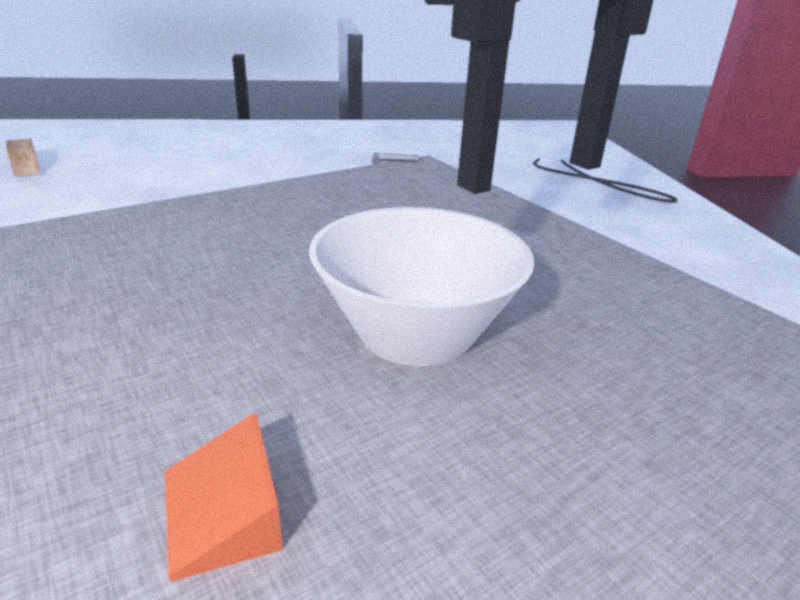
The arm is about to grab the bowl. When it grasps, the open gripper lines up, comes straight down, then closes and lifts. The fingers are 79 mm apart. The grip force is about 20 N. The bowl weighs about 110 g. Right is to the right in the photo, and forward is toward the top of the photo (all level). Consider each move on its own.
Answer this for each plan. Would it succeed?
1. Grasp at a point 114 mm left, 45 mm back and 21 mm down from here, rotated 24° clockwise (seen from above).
No.
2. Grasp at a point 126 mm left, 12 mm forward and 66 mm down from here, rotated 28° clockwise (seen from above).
No.
